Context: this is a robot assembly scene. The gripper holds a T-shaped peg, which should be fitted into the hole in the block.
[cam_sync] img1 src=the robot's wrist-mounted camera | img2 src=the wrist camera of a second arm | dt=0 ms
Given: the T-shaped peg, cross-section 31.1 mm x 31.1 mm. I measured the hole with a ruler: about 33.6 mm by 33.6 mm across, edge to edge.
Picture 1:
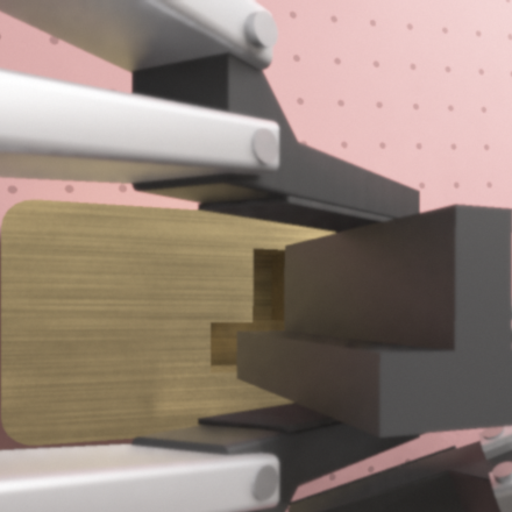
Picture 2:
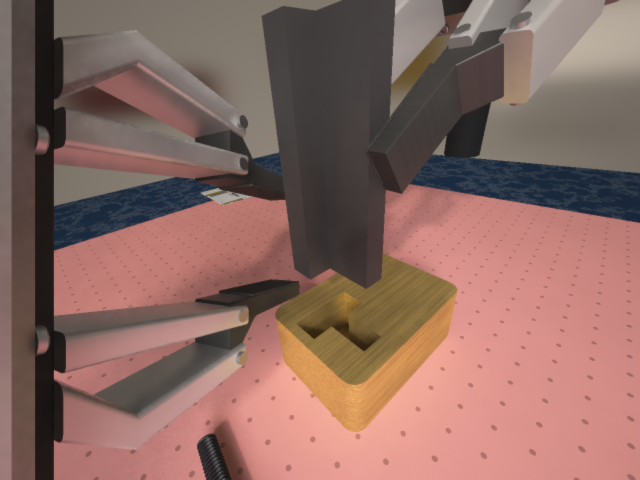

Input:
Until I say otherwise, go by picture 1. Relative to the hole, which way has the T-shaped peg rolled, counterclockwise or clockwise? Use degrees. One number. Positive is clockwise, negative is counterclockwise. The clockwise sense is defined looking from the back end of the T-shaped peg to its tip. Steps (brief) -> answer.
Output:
Across its tip, its midline runs from (303, 376) to (303, 246)
Matched to the hole, that would run from (303, 376) to (303, 246)
So it's rolled about 0°
Answer: 0

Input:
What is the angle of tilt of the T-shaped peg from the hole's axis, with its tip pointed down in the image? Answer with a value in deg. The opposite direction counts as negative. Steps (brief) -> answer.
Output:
Tip at (303, 311)
50 mm back along its center line: (383, 314)
If it were straight, that would be at (383, 314)
The difference has a component of 0.0 px up in the image
At about 5.48 px/mm, that's 0.0 / 5.48 = 0.0 mm
Its back end leans asin(0.0 / 50) = 0° that way
Answer: 0

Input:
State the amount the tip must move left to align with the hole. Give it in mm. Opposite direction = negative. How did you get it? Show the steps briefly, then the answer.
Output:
Tip at (303, 311), hole at (274, 309)
Gap along the axis ≈ 31.5 mm
Pushed straight in, it lands at (270, 310)
Its miss has a component of 3.7 px left
Scale that way ≈ 3.63 px/mm
Offset = 3.7 / 3.63 = 1.0 mm
Answer: -1.0
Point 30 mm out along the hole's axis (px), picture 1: (305, 311)
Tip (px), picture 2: (345, 268)
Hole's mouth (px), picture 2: (345, 323)
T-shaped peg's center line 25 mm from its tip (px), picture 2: (343, 214)
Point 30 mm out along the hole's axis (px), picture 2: (343, 272)
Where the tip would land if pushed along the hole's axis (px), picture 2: (346, 322)
